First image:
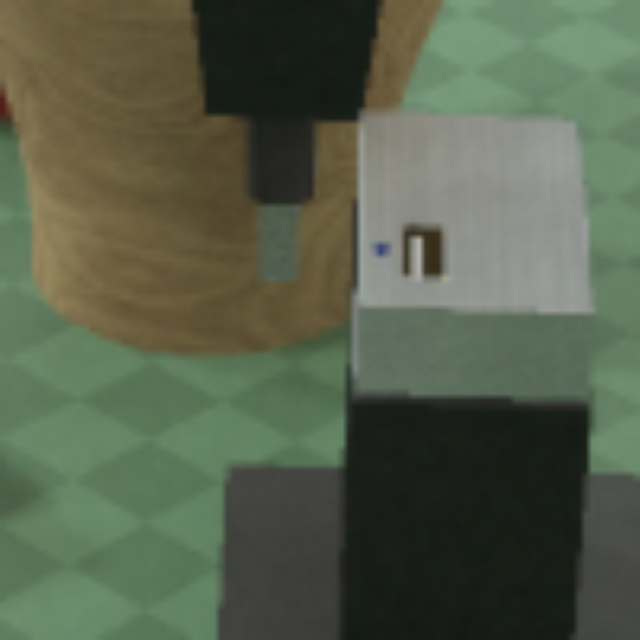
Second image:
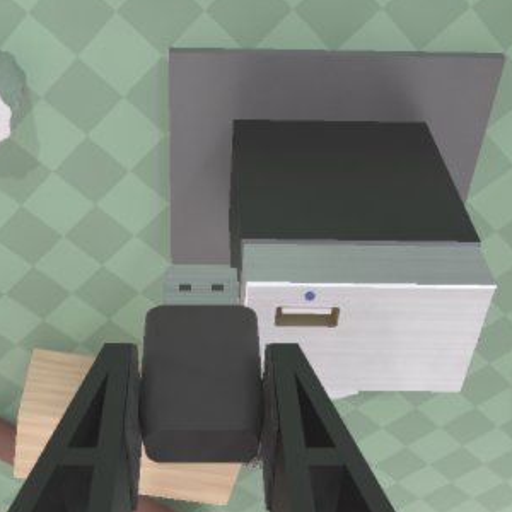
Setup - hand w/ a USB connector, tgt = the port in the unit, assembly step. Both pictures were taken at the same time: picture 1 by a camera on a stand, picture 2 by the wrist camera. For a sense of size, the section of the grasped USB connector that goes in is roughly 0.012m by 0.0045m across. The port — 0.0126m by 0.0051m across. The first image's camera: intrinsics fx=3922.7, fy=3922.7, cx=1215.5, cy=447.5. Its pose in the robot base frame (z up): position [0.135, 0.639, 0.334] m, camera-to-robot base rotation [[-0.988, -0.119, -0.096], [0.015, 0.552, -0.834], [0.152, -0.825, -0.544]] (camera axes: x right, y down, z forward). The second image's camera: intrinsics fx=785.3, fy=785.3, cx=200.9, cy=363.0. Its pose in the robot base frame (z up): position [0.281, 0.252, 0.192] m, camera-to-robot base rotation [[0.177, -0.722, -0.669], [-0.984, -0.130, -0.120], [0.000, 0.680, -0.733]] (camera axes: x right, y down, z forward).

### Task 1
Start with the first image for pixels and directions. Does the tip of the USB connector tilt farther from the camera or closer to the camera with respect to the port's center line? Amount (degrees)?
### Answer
0°

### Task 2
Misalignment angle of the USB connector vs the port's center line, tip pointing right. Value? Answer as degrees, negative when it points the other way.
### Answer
0

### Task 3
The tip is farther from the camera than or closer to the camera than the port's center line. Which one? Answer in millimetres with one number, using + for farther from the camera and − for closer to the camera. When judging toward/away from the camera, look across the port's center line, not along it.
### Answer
-21.4
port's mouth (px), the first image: (425, 252)
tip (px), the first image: (277, 256)
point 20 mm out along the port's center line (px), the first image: (432, 113)
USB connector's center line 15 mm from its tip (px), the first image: (280, 146)
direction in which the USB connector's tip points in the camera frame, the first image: [-0.15, 0.83, 0.54]
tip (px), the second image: (201, 277)
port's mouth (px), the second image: (306, 316)
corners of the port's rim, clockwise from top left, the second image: (276, 306), (340, 307), (337, 327), (273, 326)
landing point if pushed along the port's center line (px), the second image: (201, 239)
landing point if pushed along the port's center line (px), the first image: (275, 338)

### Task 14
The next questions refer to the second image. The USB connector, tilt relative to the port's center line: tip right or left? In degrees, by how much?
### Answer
0°
